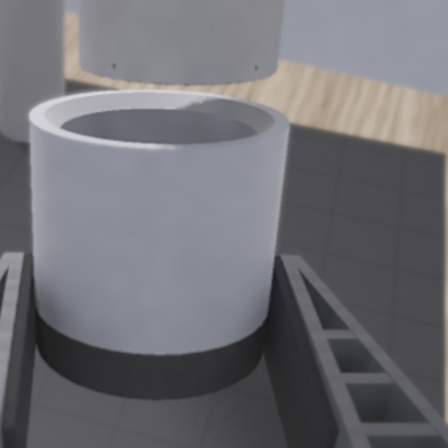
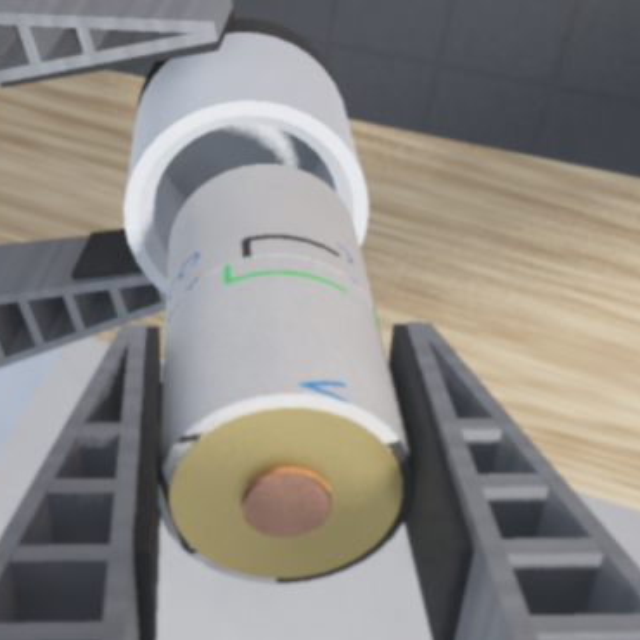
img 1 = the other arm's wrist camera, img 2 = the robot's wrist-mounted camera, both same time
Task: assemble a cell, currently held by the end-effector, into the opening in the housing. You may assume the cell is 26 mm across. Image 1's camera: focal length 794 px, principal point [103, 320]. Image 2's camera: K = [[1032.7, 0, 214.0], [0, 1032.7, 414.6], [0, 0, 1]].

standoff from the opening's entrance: 5.7 mm
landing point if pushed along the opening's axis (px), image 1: [174, 112]
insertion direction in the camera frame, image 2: [-0.01, -0.62, 0.78]
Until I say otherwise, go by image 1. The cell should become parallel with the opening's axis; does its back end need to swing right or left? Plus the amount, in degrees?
0°
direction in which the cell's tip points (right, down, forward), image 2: [-0.01, -0.62, 0.78]
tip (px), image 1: [176, 68]
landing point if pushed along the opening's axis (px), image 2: [261, 230]
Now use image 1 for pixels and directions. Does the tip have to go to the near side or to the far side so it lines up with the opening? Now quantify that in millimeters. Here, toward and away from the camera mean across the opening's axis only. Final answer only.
1.9 mm to the near side
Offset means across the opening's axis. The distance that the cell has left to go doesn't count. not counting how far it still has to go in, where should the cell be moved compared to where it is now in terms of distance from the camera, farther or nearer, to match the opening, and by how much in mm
nearer, 1.9 mm
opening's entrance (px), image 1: [158, 115]
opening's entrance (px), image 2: [246, 218]
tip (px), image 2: [262, 250]
